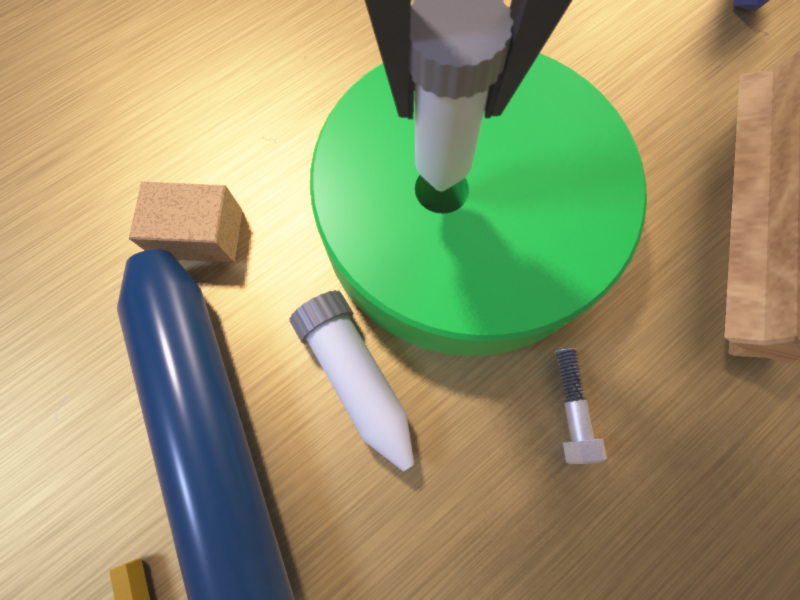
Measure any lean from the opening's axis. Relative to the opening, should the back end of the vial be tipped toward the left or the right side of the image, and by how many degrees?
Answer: Toward the right side, 2 degrees
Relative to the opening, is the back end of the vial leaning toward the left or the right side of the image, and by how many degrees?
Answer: Toward the left side, 2 degrees
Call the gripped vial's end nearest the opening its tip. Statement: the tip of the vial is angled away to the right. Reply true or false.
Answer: true
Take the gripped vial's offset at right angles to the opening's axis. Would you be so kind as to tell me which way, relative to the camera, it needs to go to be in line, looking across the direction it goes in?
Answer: Away from the camera
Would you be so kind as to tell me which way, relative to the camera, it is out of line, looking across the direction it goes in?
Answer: Toward the camera
